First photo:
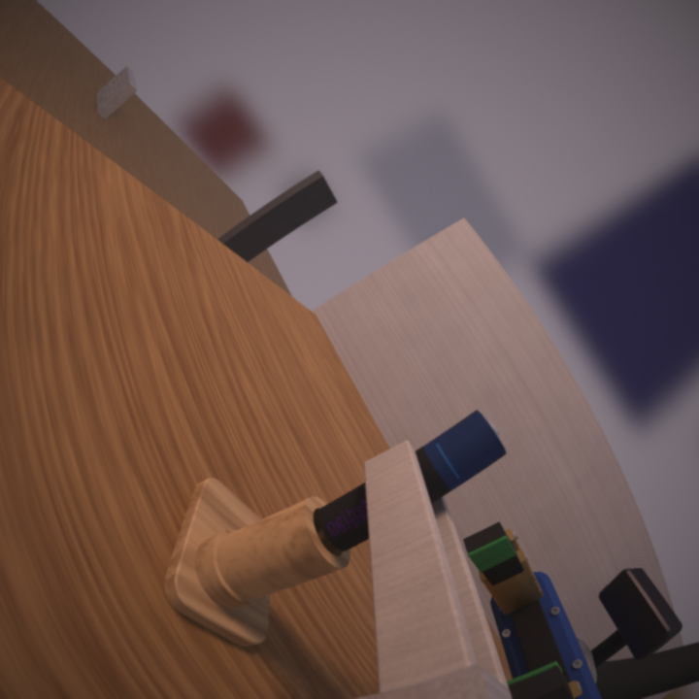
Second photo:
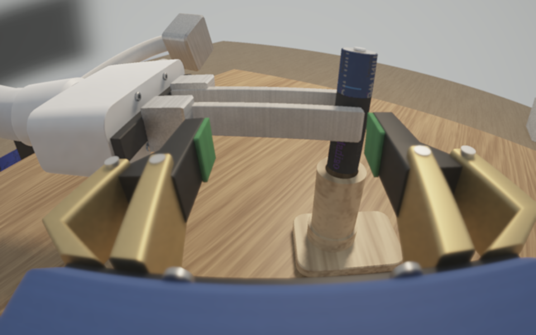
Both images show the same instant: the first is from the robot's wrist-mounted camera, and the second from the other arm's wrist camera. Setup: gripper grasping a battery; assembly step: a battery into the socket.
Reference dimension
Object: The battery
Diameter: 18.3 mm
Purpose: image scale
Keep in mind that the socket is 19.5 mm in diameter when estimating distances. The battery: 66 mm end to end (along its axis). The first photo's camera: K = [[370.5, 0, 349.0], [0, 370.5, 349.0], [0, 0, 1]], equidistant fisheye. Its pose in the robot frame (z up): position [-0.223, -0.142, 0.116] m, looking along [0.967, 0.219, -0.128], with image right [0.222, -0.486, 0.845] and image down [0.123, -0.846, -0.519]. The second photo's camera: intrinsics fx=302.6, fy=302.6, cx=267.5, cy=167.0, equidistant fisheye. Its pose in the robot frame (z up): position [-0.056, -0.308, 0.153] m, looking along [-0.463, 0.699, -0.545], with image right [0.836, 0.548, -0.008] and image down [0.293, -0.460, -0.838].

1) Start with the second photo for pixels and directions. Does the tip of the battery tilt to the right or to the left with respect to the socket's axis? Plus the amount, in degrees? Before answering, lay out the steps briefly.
Tip at (342, 166)
50 mm back along its center line: (356, 79)
If it were straight, that would be at (353, 80)
The difference has a component of 2.9 px to the right
At about 2.0 px/mm, that's 2.9 / 2.0 = 1.4 mm
Its rear end leans asin(1.4 / 50) = 2° that way, so its tip points to the left
Final answer: 2° left
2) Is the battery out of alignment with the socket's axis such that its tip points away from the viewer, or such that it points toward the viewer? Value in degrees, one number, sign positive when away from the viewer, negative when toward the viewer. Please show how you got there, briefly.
If it were straight, the battery would be seen about 58° from end-on
It's seen about 61° from end-on
Its rear end leans 61 - 58 = 3° away from the viewer, so its tip points toward the viewer
Final answer: -3
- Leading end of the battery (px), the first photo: (333, 529)
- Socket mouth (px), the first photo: (328, 531)
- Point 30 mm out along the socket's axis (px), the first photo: (402, 496)
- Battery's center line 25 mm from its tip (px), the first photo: (392, 496)
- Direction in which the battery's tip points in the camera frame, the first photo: [-0.82, 0.57, 0.10]
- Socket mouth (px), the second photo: (341, 169)
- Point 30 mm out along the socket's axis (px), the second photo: (348, 120)
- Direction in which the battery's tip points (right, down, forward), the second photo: [-0.04, 0.86, 0.51]
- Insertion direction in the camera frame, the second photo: [0.01, 0.84, 0.55]
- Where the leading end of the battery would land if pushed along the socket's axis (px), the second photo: (342, 169)
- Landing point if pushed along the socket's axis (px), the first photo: (328, 531)
